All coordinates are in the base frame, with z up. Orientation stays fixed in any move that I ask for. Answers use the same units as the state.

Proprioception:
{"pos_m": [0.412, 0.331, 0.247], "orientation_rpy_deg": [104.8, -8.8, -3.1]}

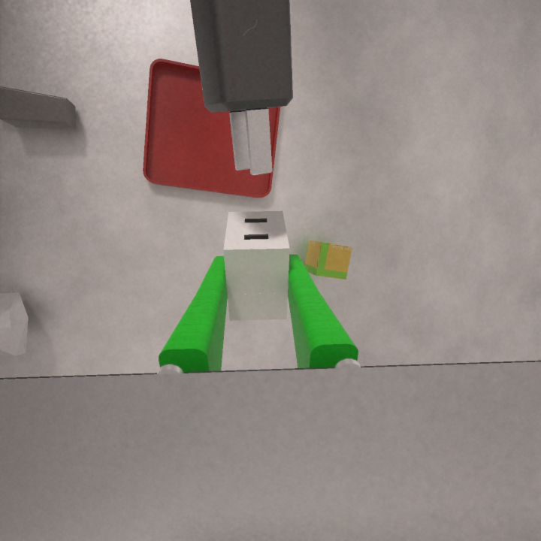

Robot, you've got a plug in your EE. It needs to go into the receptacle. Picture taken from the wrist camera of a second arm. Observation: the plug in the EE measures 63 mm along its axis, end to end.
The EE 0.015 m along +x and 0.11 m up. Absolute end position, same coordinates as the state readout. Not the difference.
[0.427, 0.331, 0.357]
